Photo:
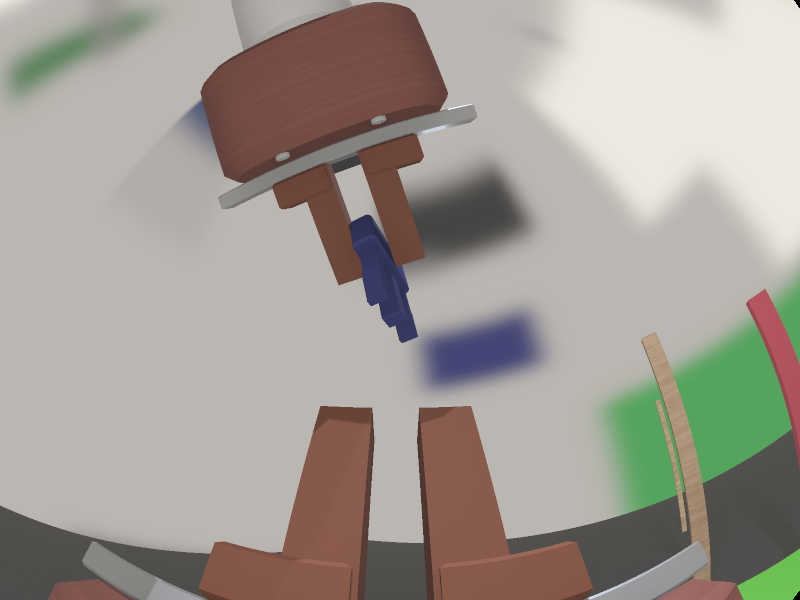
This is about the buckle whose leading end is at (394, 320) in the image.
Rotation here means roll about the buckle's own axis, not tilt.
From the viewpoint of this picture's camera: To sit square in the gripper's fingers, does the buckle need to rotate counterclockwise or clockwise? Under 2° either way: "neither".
Clockwise
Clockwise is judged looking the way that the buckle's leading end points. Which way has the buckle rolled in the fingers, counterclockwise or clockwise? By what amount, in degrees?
8° clockwise
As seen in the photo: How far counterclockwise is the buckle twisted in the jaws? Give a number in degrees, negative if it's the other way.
8
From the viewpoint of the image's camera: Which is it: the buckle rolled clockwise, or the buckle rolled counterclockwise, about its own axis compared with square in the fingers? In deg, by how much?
8° counterclockwise
